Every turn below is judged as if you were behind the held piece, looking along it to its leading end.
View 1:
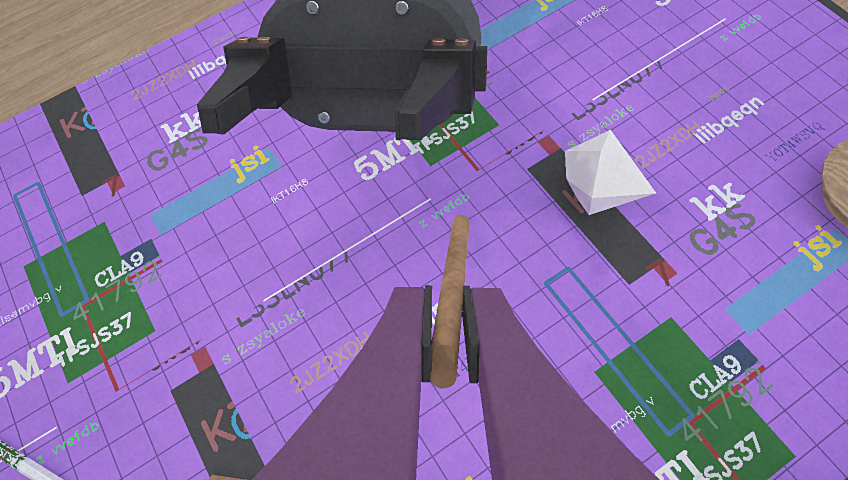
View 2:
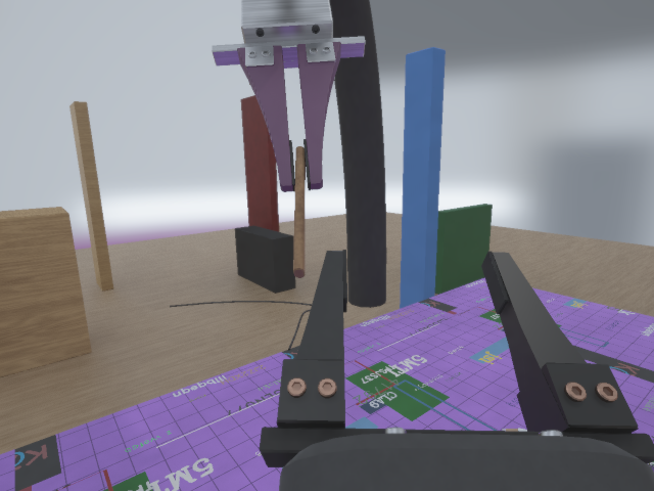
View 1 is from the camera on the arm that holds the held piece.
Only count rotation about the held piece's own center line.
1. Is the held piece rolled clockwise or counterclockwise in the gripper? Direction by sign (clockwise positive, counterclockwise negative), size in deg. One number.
2
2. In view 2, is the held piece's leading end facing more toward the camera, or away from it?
toward
